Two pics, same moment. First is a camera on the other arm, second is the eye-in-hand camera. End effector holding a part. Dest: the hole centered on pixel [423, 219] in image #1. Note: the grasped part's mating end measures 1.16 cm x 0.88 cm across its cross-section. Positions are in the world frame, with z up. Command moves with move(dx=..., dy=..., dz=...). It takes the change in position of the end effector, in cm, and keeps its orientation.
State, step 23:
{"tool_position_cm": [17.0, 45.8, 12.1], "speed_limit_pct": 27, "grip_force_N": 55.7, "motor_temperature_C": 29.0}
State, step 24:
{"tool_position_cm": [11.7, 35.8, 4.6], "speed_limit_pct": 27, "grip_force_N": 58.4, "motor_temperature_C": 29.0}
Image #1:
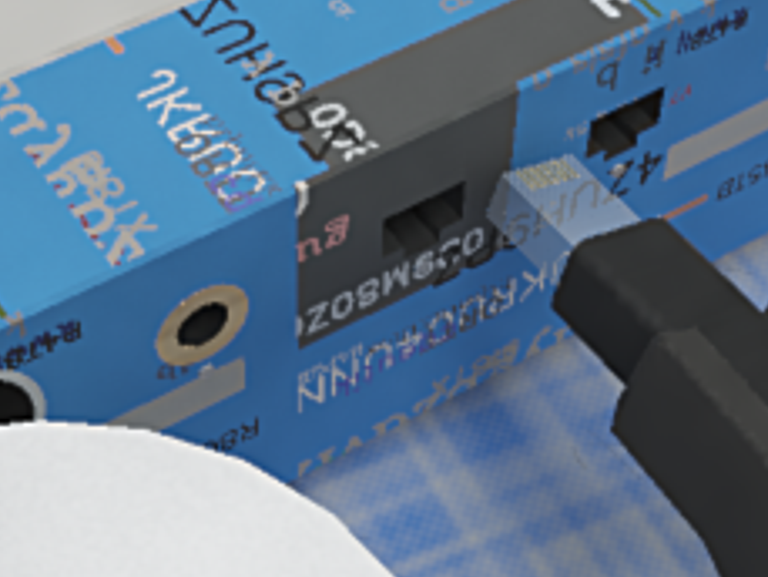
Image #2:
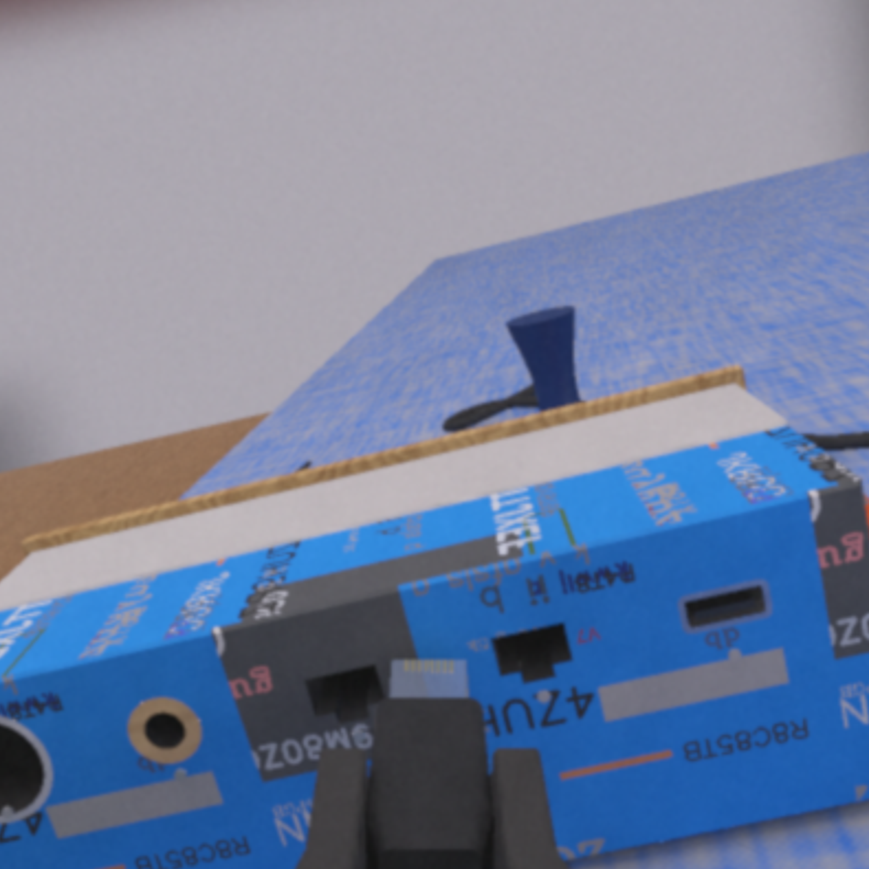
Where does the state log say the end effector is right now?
[11.7, 35.8, 4.6]
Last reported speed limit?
27%
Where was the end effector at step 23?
[17.0, 45.8, 12.1]
